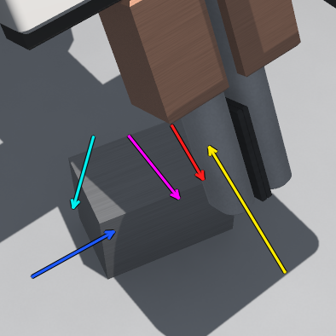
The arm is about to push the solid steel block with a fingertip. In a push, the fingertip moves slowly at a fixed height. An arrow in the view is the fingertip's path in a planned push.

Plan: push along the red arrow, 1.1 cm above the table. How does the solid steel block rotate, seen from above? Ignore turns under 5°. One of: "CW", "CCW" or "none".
CW

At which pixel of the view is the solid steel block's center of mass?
(154, 194)

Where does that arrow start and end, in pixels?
From (171, 125) to (202, 178)
